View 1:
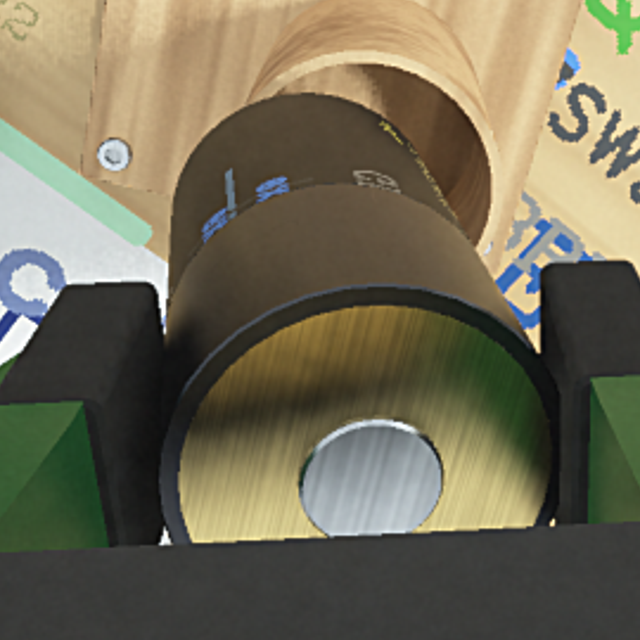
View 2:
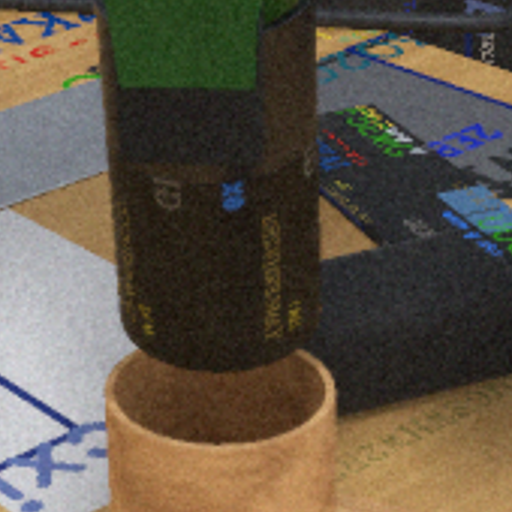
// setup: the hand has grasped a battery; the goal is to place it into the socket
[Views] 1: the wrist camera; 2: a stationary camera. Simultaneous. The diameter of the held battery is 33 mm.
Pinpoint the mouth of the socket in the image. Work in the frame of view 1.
(363, 191)

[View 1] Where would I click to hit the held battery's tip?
(305, 222)

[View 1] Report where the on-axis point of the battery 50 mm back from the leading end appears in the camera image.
(353, 411)

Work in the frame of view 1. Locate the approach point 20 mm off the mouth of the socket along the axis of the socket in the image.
(359, 245)

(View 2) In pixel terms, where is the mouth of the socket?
(218, 387)

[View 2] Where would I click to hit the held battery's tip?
(219, 311)

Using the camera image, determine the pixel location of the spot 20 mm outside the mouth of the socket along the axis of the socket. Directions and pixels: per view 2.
(215, 279)

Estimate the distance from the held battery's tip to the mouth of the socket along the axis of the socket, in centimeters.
1.0 cm

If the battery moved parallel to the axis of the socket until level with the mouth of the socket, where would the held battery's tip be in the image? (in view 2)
(221, 366)

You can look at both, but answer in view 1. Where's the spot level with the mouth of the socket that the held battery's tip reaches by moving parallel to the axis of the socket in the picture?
(311, 195)

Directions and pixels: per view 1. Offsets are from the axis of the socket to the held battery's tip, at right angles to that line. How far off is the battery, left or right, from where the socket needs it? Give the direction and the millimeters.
7 mm left

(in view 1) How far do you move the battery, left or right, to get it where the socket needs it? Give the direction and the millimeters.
7 mm right

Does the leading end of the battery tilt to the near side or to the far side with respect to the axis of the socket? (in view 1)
far side

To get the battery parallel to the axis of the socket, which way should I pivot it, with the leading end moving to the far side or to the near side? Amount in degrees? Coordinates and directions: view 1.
near side, 2°

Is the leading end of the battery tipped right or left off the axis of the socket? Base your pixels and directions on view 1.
left

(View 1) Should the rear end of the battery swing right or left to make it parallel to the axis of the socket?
left

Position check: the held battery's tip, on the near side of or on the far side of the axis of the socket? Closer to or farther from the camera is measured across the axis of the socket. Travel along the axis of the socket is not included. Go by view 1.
far side

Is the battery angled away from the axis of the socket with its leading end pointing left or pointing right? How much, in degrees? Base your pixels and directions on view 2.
right, 1°

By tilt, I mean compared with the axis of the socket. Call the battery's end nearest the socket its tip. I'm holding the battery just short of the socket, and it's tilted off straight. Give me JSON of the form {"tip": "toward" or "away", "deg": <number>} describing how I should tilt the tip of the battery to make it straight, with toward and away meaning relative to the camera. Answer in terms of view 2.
{"tip": "toward", "deg": 9}

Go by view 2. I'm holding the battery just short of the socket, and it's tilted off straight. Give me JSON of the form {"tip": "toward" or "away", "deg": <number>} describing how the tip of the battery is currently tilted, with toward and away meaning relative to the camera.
{"tip": "away", "deg": 9}
